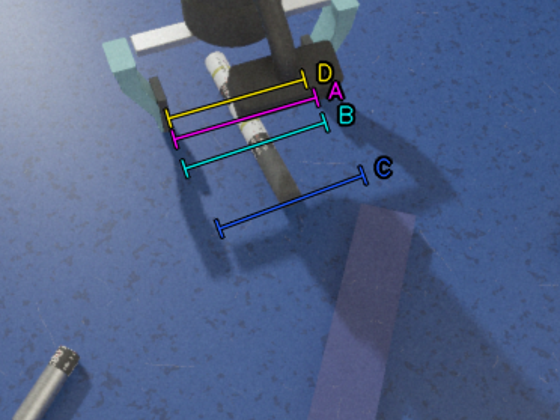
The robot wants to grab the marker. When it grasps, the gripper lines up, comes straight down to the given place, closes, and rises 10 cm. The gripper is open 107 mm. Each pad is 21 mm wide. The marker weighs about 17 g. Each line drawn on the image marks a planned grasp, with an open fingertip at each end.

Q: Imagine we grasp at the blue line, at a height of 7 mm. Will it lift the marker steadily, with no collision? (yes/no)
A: yes
